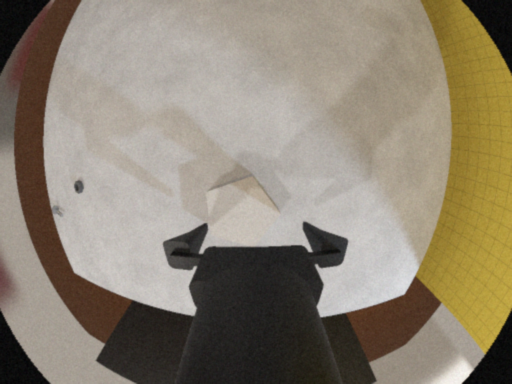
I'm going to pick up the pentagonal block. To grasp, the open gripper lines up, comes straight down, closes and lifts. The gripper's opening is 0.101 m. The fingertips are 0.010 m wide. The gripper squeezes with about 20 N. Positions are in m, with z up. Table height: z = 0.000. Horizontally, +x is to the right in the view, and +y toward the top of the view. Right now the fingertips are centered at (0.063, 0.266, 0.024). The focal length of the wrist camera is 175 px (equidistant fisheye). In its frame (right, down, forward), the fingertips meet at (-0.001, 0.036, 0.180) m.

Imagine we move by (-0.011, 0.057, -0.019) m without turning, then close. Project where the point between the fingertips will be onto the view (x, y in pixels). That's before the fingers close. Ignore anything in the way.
(244, 169)

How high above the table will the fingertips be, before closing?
0.005 m

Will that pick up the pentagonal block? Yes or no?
No
